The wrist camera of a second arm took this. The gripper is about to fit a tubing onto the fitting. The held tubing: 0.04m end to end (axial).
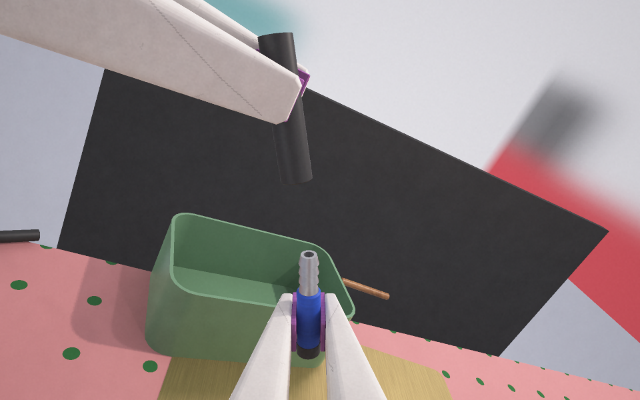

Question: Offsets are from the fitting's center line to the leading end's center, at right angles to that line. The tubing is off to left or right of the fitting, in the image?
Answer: Left
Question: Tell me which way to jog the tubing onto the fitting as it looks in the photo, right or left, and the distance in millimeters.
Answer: Right, 4 millimeters
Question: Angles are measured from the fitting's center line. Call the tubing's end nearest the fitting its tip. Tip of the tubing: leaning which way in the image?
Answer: Right
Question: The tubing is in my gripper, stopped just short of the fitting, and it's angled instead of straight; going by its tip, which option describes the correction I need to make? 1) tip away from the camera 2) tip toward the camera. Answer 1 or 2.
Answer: 1
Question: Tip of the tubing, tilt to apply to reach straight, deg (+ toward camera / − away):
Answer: -7°
